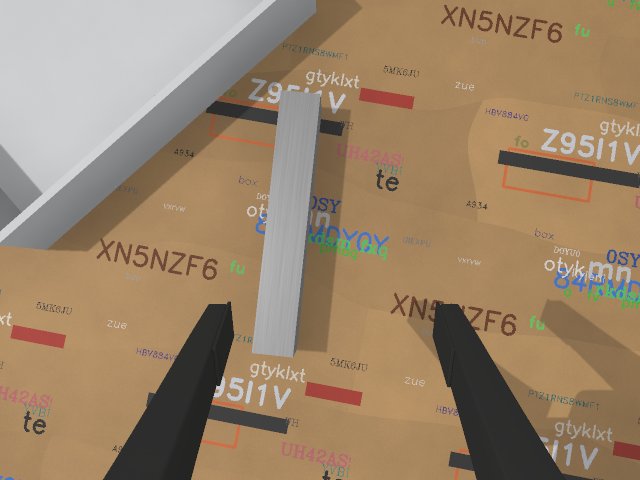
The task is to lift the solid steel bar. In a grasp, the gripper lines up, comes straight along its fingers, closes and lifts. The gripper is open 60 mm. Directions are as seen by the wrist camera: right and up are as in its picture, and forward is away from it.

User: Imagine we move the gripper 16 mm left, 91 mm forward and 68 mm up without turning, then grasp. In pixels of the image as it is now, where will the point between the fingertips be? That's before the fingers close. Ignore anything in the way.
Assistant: (294, 145)

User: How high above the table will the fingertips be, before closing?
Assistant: 36 mm

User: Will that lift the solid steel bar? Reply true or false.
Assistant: false

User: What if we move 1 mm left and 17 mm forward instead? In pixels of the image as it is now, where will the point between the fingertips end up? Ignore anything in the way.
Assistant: (329, 311)

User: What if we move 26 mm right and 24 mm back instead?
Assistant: (437, 333)

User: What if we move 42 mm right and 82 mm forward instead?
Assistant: (420, 291)

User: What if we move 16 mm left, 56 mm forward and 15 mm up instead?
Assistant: (291, 261)

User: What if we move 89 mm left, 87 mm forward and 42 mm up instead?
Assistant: (136, 201)

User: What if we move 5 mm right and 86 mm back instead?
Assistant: (387, 418)
